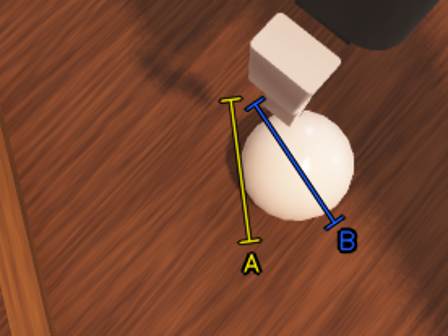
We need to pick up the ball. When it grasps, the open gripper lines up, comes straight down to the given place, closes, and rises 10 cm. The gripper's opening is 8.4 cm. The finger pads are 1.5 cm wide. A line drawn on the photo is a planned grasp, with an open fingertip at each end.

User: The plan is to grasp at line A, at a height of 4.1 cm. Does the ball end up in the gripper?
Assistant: No
